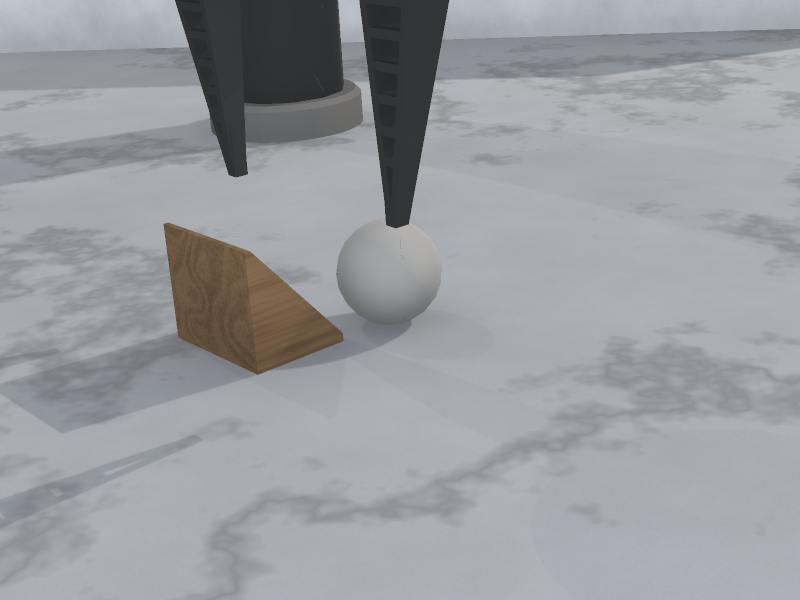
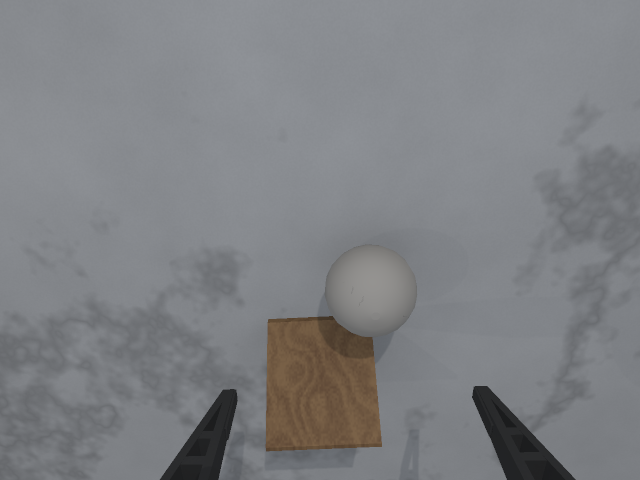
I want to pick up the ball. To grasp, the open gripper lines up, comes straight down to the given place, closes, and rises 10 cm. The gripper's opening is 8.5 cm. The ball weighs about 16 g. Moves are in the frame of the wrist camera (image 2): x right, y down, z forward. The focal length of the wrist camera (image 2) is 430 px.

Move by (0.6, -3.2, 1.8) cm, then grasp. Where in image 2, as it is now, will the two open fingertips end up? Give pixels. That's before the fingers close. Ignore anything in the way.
(261, 300) and (472, 297)

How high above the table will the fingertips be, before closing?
2.0 cm

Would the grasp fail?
No
